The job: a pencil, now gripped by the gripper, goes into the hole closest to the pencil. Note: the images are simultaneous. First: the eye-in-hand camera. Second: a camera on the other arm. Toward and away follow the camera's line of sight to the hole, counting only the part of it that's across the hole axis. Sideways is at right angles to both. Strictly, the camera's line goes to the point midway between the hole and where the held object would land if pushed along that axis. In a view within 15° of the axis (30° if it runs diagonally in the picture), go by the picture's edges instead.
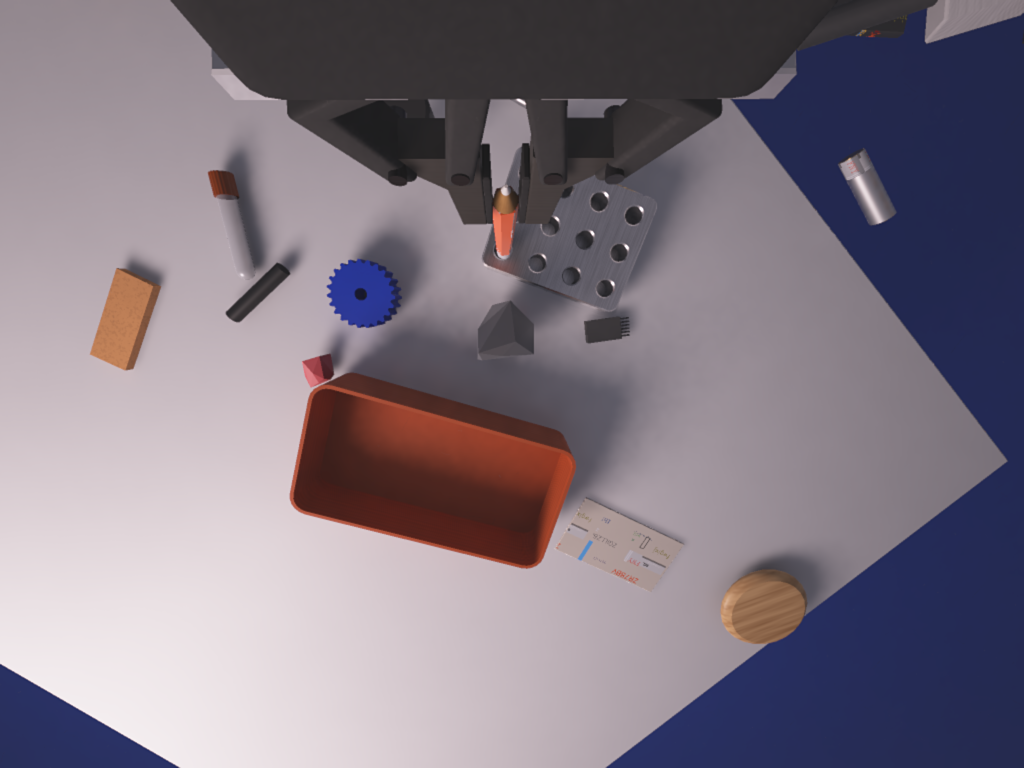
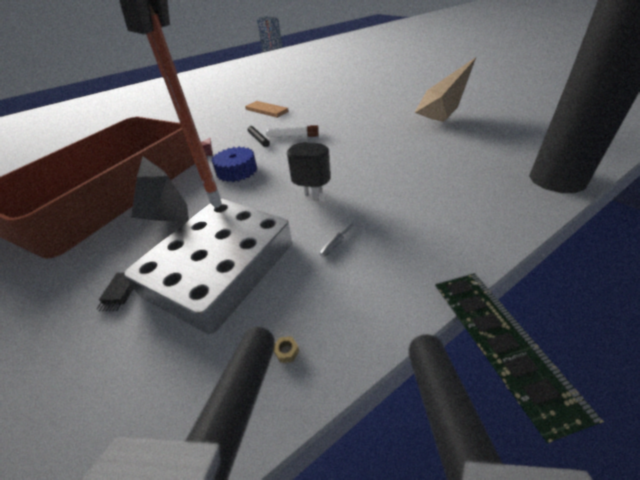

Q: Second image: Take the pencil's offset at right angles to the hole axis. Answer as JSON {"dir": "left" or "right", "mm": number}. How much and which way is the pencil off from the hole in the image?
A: {"dir": "left", "mm": 1.8}
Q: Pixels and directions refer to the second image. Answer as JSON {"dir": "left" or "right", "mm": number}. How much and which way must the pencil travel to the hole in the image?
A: {"dir": "right", "mm": 1.8}
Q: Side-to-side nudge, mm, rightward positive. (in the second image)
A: 1.8 mm
